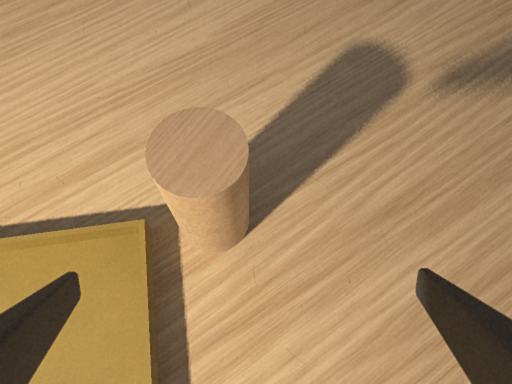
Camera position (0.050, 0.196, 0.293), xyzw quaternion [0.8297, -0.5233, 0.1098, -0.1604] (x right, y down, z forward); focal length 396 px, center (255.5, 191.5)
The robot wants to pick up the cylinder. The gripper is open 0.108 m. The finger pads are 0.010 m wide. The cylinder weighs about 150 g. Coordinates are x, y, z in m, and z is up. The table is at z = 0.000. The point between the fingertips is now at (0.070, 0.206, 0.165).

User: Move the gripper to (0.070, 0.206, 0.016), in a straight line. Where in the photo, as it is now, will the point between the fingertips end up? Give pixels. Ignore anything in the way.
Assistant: (249, 320)

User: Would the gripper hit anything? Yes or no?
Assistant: No
